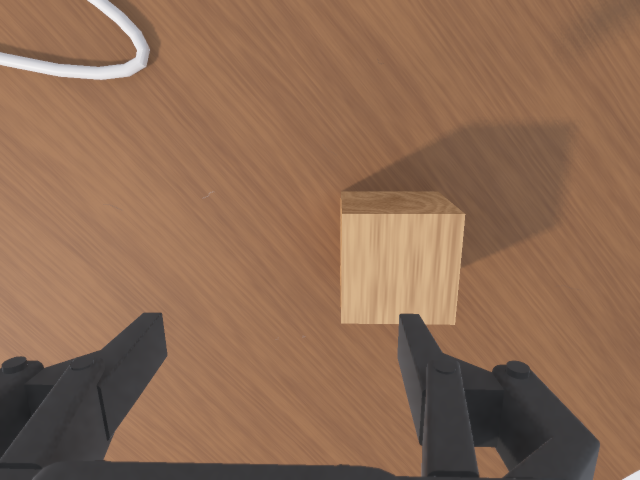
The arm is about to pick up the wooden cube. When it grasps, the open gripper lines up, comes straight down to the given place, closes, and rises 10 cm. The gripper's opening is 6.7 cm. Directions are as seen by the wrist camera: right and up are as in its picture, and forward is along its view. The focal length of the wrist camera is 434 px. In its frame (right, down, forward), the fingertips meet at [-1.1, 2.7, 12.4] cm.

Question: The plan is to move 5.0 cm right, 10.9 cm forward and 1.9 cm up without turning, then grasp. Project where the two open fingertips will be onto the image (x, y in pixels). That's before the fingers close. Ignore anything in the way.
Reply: [329, 255] and [454, 255]

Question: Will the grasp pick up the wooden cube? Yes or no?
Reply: Yes

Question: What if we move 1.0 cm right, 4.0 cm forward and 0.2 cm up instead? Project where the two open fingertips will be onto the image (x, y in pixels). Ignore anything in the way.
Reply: [228, 305] and [406, 306]

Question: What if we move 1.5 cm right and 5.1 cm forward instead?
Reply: [246, 307] and [412, 307]

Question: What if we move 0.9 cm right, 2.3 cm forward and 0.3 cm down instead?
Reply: [216, 328] and [413, 329]

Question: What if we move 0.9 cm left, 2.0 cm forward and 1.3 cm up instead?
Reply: [160, 283] and [360, 283]
